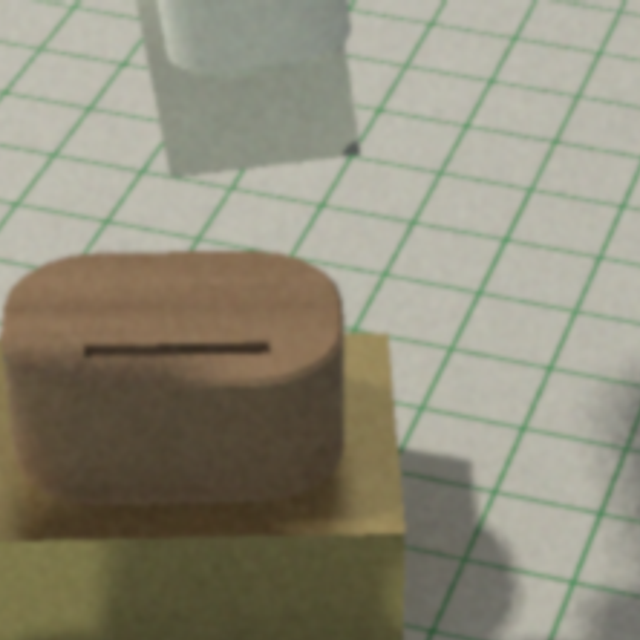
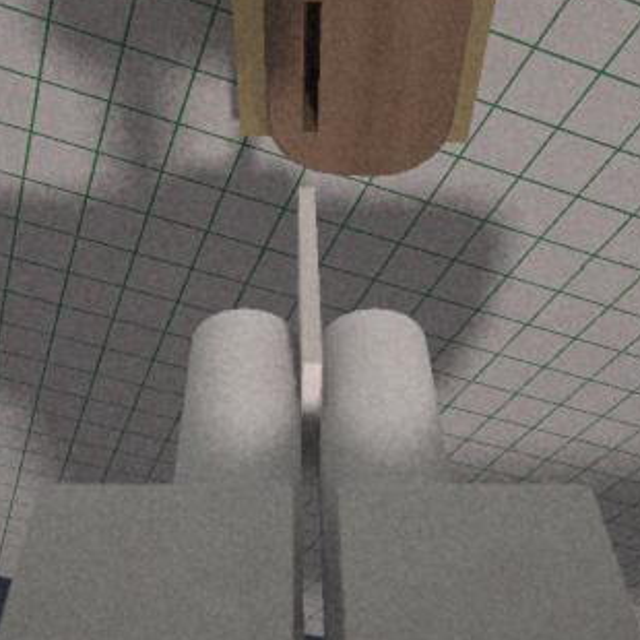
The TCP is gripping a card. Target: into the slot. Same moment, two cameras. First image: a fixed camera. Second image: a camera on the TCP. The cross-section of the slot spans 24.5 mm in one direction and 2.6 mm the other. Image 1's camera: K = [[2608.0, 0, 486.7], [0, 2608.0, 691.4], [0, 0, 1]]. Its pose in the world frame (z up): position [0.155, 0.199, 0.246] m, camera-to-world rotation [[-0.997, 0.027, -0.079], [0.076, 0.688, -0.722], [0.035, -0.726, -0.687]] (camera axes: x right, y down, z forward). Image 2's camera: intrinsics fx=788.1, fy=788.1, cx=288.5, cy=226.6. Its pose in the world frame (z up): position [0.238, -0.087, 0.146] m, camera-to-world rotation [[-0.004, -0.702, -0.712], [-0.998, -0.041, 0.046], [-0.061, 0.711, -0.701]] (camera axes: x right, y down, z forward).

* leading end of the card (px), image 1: (265, 163)
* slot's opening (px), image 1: (177, 349)
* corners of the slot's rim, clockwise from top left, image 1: (83, 344), (270, 341), (270, 353), (83, 356)
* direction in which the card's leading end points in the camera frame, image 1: [0.10, 0.76, 0.65]
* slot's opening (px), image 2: (311, 71)
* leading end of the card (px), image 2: (305, 254)
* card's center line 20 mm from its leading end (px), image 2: (308, 357)
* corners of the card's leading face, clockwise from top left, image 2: (299, 186), (314, 186), (311, 313), (297, 313)
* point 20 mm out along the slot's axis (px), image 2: (305, 152)
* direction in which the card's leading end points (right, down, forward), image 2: [0.00, -0.62, 0.79]
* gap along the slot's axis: 28 mm
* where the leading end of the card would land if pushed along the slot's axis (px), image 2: (313, 132)
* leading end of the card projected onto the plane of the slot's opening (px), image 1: (270, 345)
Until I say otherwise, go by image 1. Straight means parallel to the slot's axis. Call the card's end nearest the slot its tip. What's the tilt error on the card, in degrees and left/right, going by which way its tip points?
7.1° right
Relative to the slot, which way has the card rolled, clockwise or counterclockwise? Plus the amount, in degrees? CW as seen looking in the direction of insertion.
0.0°
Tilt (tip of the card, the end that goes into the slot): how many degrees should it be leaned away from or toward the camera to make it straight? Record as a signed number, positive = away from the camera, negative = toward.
3.7°
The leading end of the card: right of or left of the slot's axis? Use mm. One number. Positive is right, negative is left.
12
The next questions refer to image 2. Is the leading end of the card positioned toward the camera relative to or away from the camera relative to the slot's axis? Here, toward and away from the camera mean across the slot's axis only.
away
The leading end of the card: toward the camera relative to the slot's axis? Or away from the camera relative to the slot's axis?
away
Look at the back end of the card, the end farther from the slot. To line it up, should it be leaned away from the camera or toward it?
Away
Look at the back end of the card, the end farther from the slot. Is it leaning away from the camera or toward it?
Toward it
